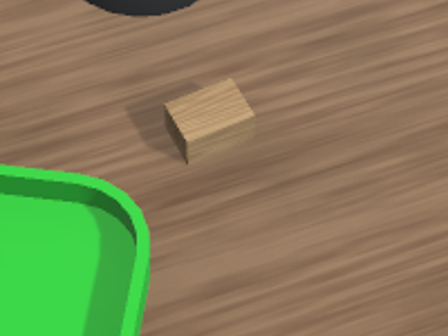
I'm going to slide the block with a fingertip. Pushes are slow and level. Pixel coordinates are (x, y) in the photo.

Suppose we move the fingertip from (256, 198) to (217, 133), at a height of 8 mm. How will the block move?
It slides along with almost no turn.

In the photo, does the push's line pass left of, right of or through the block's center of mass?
Through it

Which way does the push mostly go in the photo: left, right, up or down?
up
